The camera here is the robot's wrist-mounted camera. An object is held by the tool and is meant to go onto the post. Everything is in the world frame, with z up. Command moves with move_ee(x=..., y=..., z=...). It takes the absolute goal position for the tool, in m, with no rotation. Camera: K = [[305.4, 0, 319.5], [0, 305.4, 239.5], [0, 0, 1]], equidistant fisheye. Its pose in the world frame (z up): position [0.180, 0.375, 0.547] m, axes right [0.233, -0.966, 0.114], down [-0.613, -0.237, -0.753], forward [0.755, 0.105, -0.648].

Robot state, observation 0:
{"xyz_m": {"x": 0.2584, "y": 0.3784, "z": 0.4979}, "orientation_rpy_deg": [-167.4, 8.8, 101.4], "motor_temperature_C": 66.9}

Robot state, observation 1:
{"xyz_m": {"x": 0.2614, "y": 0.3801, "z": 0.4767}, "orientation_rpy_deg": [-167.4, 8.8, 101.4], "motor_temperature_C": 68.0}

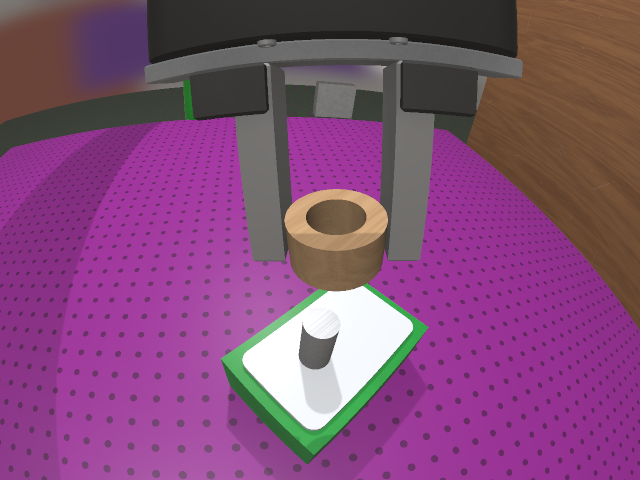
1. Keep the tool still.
move_ee(x=0.2614, y=0.3801, z=0.4767)
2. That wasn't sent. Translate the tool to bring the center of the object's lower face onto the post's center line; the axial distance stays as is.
move_ee(x=0.2610, y=0.3802, z=0.4767)
